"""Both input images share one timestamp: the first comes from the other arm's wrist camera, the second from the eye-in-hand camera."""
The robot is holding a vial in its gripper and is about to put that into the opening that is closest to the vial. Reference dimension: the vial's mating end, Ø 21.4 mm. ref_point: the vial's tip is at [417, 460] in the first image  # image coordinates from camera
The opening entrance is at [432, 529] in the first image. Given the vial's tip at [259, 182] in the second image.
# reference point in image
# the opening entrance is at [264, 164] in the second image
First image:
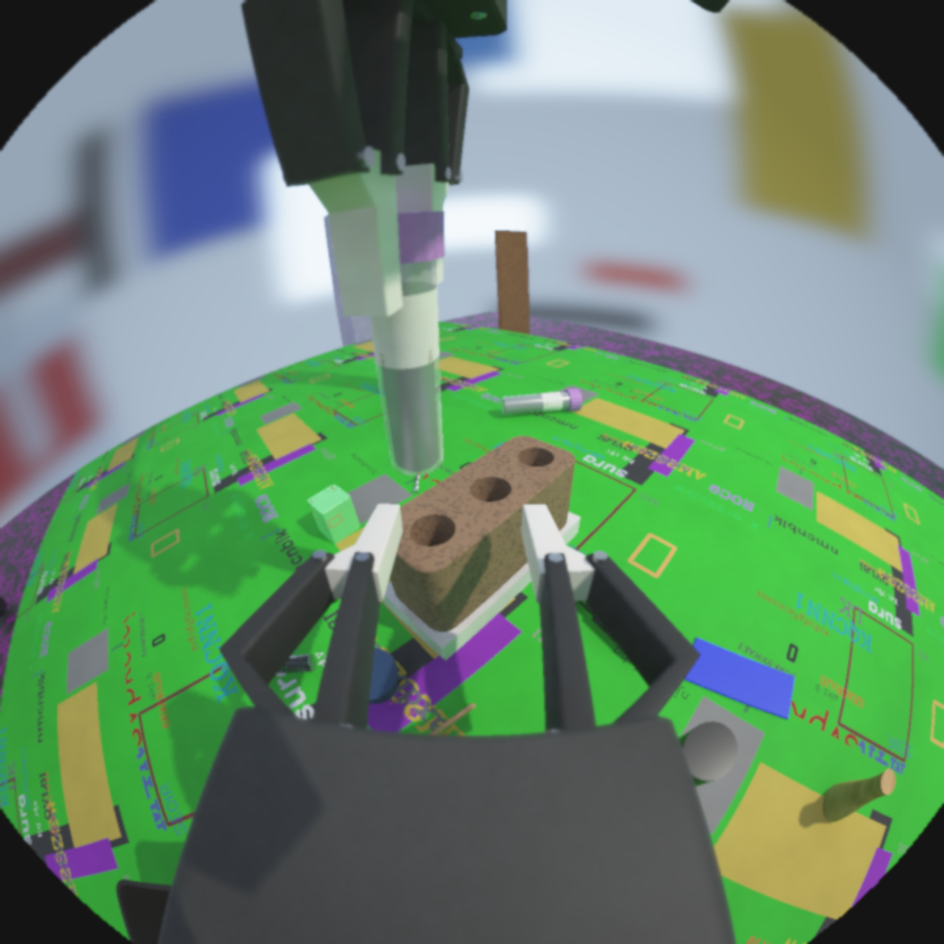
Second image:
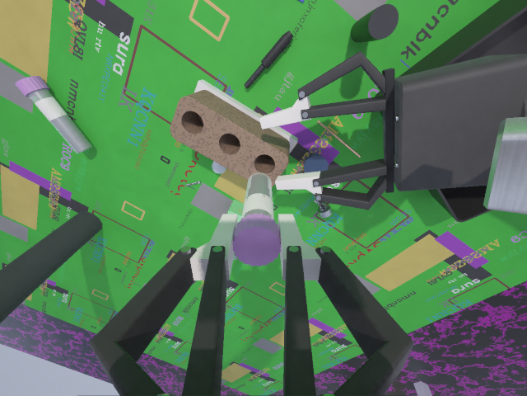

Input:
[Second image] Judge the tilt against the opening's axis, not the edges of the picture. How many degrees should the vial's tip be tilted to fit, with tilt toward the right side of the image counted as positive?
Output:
5°
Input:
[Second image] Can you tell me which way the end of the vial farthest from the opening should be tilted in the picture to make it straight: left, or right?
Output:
Left
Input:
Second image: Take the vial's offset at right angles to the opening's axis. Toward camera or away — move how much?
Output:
1.5 mm toward the camera.
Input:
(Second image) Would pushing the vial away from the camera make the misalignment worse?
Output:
Yes
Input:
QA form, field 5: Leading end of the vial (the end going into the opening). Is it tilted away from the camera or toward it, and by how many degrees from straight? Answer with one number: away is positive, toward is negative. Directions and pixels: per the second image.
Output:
8°
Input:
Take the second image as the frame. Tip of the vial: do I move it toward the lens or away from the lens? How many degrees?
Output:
Toward the lens, 8°
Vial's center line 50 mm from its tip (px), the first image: [406, 344]
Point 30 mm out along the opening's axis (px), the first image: [423, 477]
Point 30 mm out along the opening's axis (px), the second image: [260, 177]
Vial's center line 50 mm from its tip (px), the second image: [258, 209]
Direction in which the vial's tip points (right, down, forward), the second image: [0.00, -0.43, 0.90]
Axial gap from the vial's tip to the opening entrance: 38.5 mm
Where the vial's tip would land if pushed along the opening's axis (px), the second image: [264, 165]
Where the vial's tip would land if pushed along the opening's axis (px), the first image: [429, 528]
